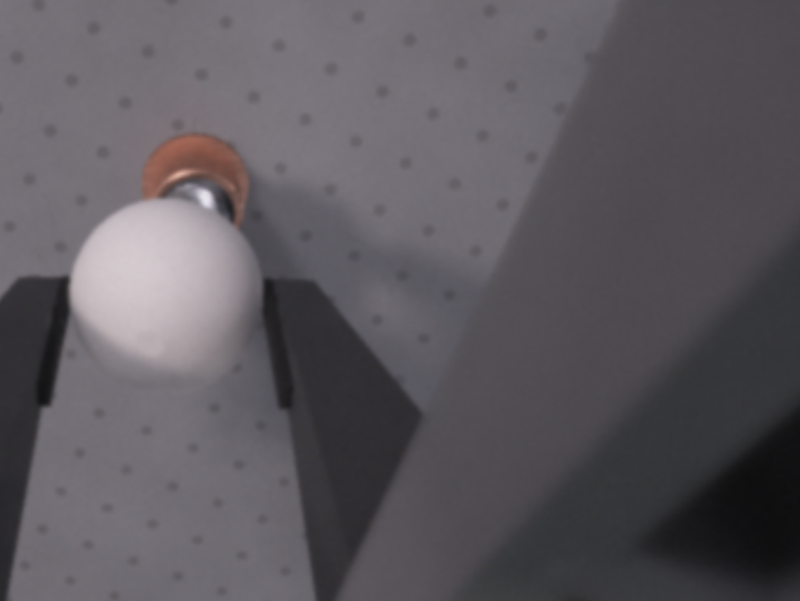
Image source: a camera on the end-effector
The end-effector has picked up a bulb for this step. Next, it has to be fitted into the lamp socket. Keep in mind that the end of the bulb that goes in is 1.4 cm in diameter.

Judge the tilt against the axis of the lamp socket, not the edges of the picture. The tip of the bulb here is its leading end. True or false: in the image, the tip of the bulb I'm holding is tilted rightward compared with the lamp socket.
True
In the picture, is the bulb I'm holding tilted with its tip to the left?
No
